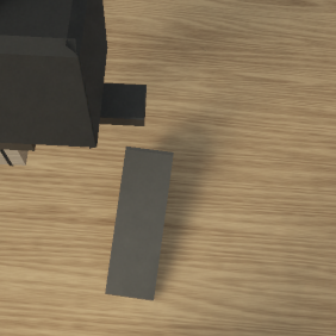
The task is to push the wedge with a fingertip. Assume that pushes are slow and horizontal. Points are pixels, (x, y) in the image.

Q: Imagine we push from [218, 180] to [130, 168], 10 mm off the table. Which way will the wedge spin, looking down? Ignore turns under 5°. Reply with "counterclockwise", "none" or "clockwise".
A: counterclockwise
